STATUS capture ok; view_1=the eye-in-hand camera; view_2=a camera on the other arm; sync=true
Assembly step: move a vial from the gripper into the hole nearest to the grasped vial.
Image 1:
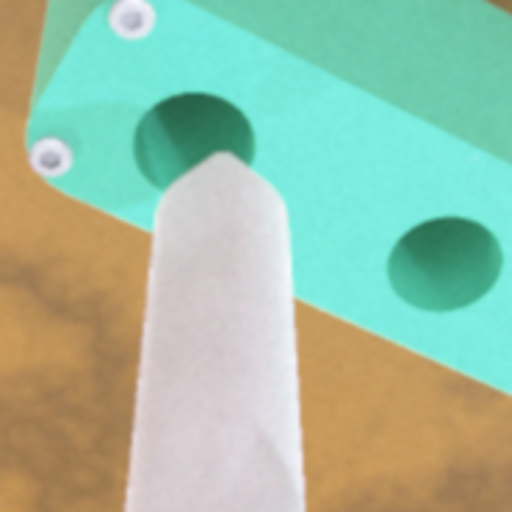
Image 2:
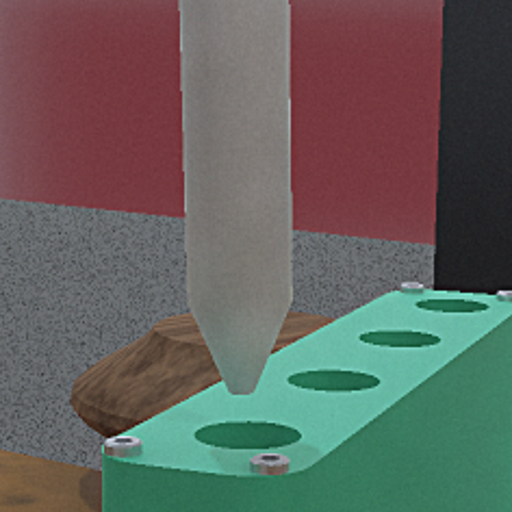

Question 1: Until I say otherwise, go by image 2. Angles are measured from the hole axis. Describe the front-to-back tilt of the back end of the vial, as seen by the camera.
Leaning toward the camera
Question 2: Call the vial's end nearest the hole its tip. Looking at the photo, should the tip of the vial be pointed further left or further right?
It should be pointed further left.
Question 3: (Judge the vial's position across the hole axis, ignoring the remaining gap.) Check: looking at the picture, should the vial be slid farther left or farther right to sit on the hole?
Farther right
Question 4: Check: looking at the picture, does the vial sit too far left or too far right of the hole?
Too far left
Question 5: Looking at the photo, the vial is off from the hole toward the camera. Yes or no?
No
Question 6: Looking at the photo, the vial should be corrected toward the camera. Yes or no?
Yes
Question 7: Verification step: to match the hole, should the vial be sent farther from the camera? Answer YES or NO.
NO
